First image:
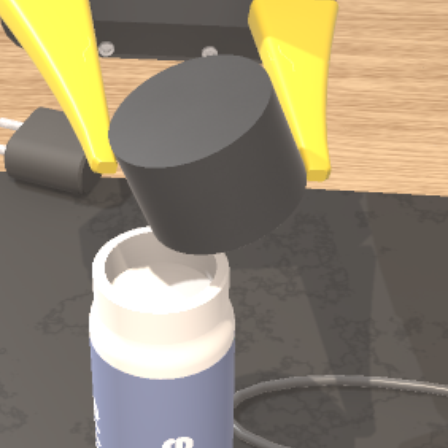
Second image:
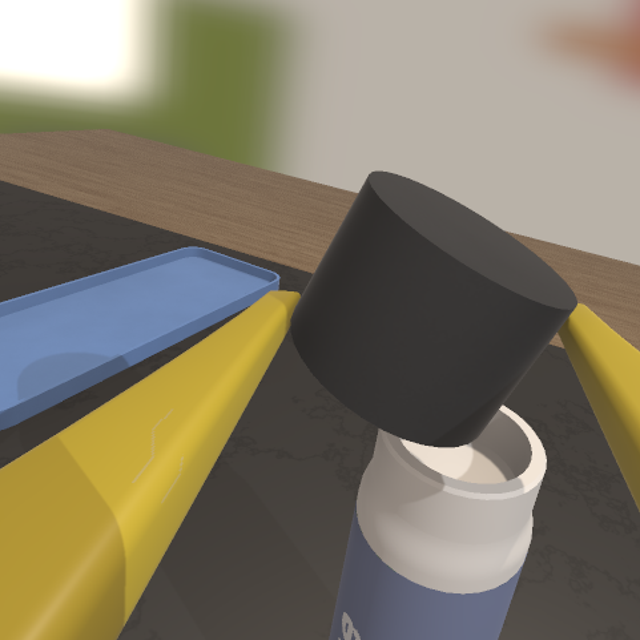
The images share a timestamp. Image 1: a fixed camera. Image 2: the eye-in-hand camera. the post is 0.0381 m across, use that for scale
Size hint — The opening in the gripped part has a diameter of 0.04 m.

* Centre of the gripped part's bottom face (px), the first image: [227, 197]
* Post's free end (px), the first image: [160, 266]
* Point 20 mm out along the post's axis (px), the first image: [158, 209]
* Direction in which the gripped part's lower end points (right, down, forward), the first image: [0.41, 0.71, 0.57]
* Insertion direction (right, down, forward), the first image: [0.08, 0.79, 0.61]
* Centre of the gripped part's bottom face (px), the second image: [391, 362]
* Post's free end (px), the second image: [463, 433]
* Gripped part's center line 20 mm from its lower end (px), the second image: [441, 284]
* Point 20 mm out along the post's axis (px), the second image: [484, 356]
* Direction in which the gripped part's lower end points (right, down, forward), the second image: [-0.50, 0.81, 0.30]
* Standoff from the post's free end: 17.5 mm
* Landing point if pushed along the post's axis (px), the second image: [376, 433]
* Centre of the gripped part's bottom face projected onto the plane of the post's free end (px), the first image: [226, 246]

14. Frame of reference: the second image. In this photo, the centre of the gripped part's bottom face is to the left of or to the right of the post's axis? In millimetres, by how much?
18.6 mm left

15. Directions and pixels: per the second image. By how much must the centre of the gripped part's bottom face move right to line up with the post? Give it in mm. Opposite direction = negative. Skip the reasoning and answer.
18.6

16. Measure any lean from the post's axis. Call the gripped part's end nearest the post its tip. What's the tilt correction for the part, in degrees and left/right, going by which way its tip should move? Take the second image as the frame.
19° right

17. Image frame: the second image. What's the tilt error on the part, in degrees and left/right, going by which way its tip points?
19° left

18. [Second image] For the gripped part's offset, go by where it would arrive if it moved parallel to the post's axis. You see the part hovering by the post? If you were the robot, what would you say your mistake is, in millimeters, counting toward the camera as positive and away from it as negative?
+8.0 mm

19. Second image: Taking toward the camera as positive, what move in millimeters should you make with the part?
-8.0 mm

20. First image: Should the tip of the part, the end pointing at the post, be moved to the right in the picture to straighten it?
No

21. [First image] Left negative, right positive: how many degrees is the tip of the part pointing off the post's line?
19°
